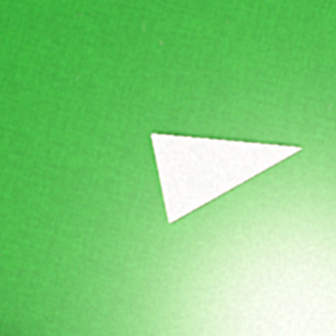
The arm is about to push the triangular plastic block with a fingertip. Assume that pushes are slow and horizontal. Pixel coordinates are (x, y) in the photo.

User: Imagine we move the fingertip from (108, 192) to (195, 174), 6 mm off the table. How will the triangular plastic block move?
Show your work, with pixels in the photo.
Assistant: In the photo, it goes mostly right.
The center of mass is at (208, 169).
The push's line passes through the center of mass.
Pushing right, through the center of mass, slides it with almost no turn.
Answer: It slides along with almost no turn.
